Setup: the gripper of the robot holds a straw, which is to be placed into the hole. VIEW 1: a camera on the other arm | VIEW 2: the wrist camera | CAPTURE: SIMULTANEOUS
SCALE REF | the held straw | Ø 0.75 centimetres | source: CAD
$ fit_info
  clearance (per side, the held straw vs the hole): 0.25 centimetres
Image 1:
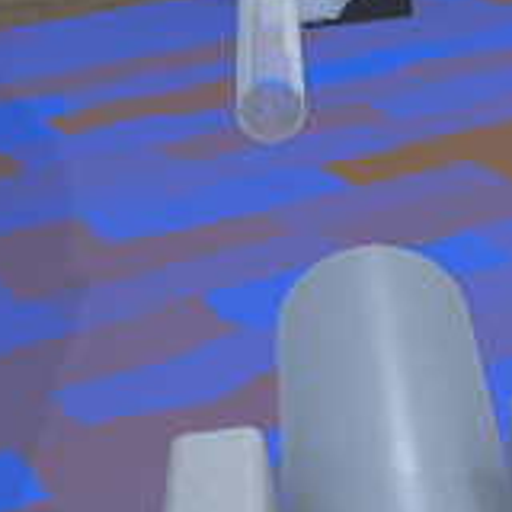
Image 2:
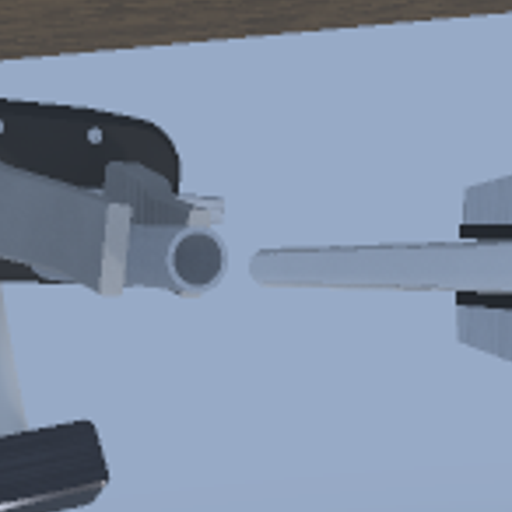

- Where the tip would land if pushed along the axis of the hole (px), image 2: (168, 261)
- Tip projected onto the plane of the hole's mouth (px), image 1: (280, 336)
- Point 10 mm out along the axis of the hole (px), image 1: (364, 272)
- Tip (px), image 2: (266, 267)
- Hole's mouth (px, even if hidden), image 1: (372, 330)

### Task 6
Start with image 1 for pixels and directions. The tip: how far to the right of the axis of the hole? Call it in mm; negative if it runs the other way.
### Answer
-7.6

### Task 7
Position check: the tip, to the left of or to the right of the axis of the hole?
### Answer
Left
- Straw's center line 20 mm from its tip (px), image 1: (268, 49)
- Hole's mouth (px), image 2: (198, 259)

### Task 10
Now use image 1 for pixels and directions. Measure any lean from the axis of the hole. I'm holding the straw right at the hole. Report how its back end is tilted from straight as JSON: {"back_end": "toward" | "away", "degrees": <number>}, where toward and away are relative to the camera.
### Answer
{"back_end": "away", "degrees": 2}
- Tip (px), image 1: (270, 110)
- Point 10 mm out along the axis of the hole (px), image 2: (216, 260)
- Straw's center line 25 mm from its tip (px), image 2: (334, 267)
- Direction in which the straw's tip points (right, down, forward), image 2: [-0.47, -0.01, 0.88]
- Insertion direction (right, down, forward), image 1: [-0.01, 0.51, -0.86]
